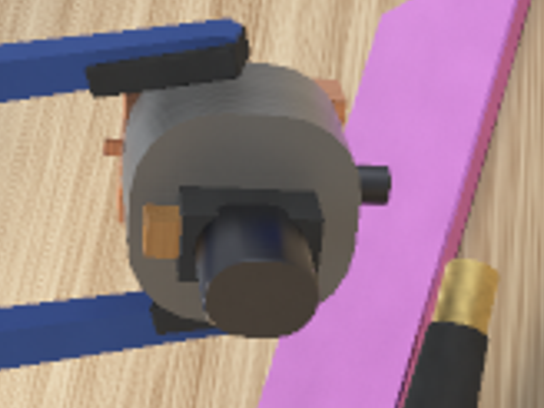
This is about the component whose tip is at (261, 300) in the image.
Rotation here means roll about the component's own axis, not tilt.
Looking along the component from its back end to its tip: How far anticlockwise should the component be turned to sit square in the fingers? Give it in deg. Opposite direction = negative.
-17
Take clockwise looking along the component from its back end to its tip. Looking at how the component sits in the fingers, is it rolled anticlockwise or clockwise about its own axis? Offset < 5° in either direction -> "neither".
Anticlockwise
